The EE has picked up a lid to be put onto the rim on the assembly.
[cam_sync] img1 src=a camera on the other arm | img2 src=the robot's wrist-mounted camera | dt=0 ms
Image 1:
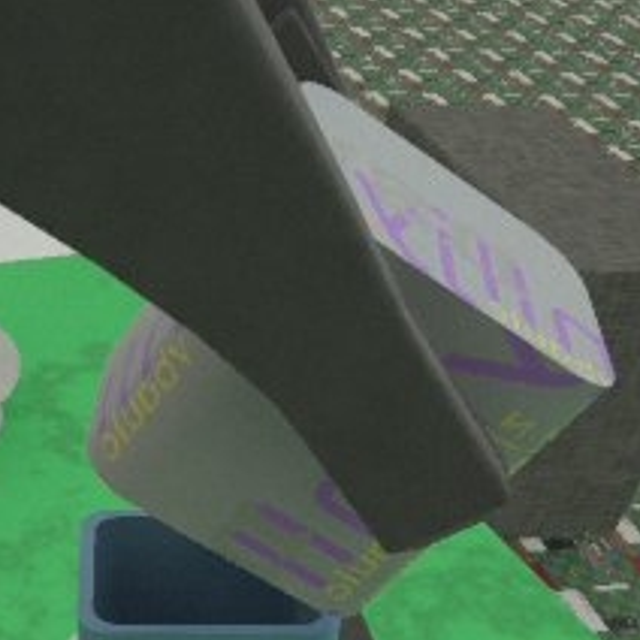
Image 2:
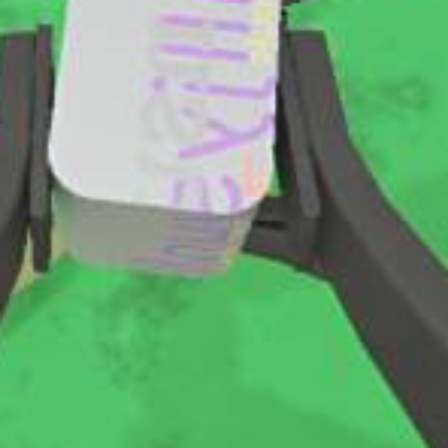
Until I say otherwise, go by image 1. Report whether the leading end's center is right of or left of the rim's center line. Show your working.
Leading end at (231, 478), rim at (204, 568)
Gap along the axis ≈ 10.4 mm
Pushed straight on, it lands at (223, 566)
Its miss has a component of 19.1 px right
Scale that way ≈ 10.44 px/mm
Offset = 19.1 / 10.44 = 1.8 mm
Answer: Right
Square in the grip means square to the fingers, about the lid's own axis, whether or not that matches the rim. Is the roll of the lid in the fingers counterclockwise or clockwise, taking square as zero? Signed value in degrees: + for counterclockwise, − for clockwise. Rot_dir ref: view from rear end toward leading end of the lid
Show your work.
Across its leading end, its midline runs from (95, 398) to (359, 554)
Square in the fingers, that would run from (93, 410) to (357, 541)
So it's rolled about 7° clockwise
Answer: -7
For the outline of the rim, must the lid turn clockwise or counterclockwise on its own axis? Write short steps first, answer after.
Across its leading end, its midline runs from (95, 398) to (359, 554)
Matched to the rim, that would run from (93, 410) to (357, 541)
So it's rolled about 7° clockwise
Answer: Counterclockwise
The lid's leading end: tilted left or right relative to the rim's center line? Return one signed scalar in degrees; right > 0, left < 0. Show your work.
Leading end at (231, 478)
20 mm back along its center line: (377, 314)
If it were straight, that would be at (249, 273)
The difference has a component of 133.0 px right
At about 12.81 px/mm, that's 133.0 / 12.81 = 10.4 mm
Its rear end leans asin(10.4 / 20) = 31° that way, so its leading end points left
Answer: -31
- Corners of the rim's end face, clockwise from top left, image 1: (81, 510), (320, 510), (344, 634), (75, 632)
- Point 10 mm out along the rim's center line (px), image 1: (210, 484)
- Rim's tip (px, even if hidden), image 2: (157, 154)
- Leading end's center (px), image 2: (154, 158)
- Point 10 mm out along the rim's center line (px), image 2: (156, 171)
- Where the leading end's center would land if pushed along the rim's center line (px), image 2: (155, 140)
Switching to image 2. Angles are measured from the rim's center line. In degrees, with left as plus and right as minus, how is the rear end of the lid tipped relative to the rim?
-3°
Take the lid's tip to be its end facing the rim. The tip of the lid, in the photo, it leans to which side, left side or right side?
left
